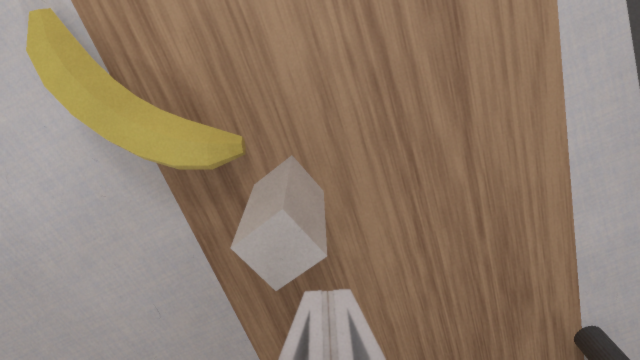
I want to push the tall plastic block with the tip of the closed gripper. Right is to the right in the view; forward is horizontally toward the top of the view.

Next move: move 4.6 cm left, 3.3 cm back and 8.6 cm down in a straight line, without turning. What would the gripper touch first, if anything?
The tall plastic block
